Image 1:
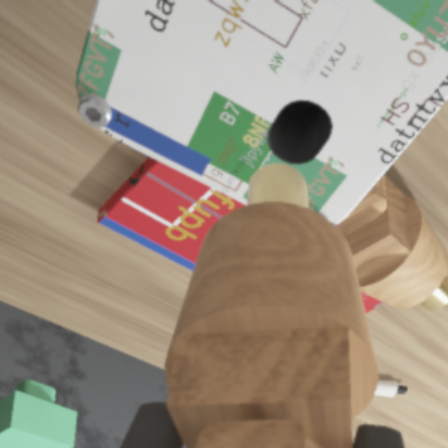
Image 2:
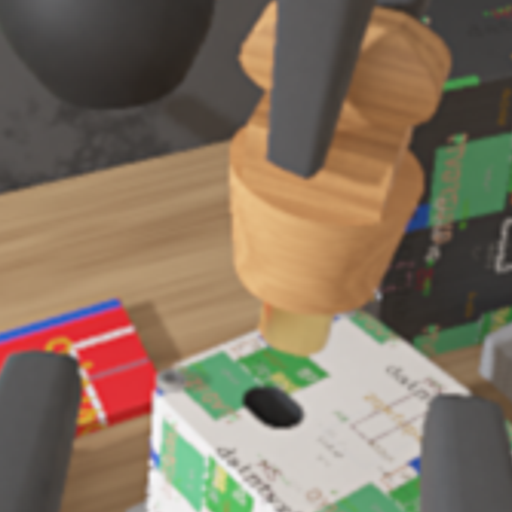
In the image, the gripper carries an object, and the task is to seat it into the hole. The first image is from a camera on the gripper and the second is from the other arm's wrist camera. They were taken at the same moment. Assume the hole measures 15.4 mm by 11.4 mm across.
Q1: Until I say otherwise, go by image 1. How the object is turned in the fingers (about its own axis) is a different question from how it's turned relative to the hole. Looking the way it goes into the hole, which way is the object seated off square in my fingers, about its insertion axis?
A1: Counterclockwise
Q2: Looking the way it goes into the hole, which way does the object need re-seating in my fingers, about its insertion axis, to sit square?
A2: Clockwise
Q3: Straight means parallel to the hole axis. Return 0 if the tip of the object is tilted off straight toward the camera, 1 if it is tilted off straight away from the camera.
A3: 1
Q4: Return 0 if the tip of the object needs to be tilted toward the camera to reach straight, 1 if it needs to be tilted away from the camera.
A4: 0
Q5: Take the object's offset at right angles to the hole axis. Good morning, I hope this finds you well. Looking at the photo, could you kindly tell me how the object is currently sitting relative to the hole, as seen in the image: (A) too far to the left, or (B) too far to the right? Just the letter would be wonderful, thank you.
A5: A
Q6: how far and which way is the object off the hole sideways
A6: 2 mm left
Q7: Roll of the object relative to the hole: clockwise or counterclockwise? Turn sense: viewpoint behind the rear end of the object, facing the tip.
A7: counterclockwise
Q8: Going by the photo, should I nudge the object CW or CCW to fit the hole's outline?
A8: Nudge it 34° CW.
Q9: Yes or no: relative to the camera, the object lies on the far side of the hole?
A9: No
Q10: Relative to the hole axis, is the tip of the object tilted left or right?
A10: left
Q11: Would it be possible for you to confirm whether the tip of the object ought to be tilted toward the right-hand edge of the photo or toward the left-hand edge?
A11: It ought to be tilted toward the right-hand edge.
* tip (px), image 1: (278, 195)
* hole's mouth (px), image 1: (299, 133)
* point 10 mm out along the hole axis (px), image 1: (293, 166)
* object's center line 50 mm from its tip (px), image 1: (270, 411)
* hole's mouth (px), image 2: (273, 407)
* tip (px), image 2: (293, 335)
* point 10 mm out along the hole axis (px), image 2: (278, 373)
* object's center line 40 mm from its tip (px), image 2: (323, 184)
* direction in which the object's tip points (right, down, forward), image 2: [-0.13, 0.64, 0.75]
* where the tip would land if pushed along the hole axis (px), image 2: (281, 404)
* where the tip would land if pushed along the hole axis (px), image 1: (291, 127)
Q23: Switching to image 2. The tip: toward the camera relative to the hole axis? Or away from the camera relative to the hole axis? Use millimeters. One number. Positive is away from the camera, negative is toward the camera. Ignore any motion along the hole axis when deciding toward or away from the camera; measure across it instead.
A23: +1
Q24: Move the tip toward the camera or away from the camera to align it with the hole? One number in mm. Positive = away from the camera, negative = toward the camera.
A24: -1
